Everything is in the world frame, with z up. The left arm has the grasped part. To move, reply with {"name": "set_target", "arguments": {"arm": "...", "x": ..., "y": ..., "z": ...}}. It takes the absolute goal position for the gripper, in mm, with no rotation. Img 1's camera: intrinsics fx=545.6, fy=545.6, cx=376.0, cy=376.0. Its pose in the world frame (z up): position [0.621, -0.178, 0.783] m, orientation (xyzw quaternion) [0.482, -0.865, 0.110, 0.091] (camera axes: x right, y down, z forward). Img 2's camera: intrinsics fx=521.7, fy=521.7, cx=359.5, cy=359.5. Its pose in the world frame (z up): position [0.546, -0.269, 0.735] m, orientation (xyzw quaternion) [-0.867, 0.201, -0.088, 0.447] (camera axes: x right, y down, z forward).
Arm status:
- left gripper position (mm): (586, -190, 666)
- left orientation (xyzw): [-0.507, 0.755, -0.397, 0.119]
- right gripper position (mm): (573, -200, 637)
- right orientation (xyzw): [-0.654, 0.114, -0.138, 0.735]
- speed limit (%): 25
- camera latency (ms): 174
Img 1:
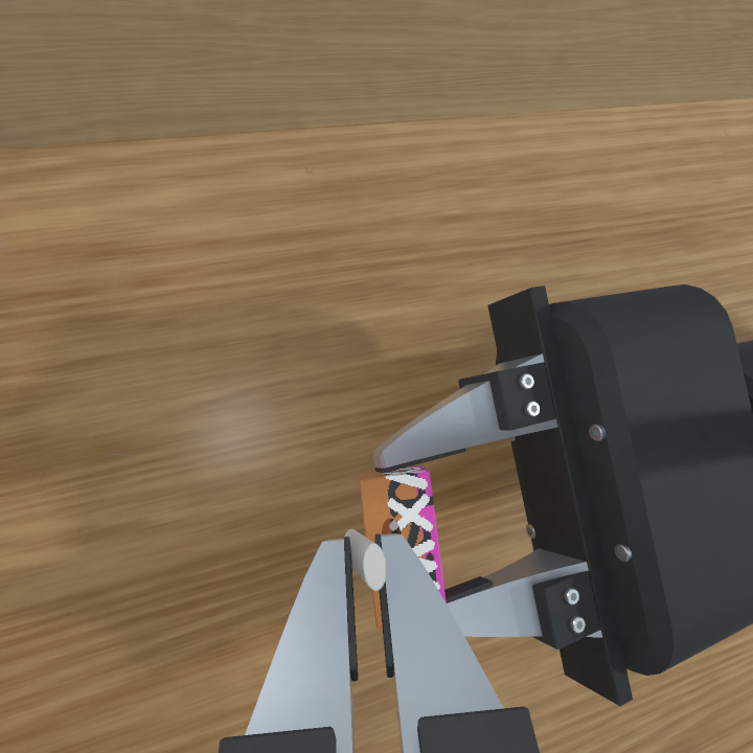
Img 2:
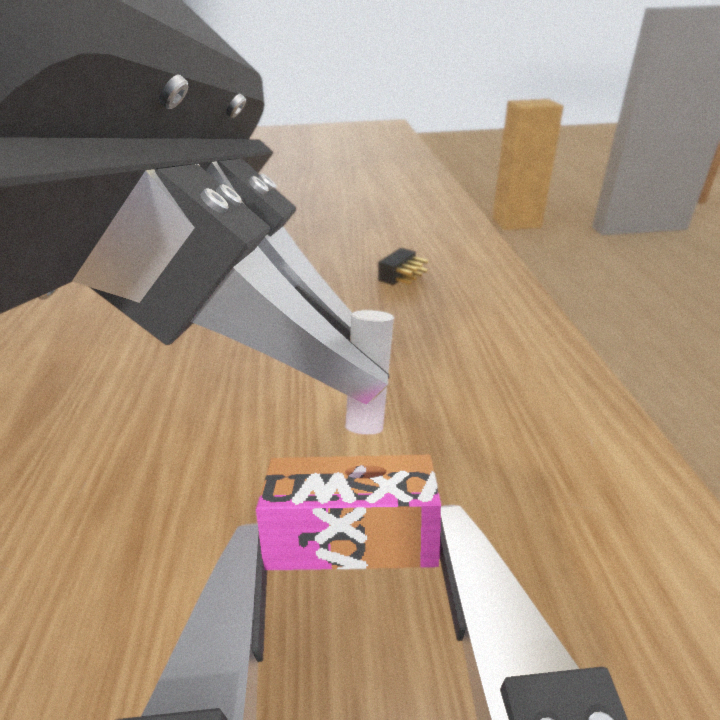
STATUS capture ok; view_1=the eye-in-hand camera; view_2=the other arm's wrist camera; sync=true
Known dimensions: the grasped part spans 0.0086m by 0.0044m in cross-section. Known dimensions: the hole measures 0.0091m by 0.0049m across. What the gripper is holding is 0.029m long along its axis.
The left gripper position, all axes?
(586, -190, 666)
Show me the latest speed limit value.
25%
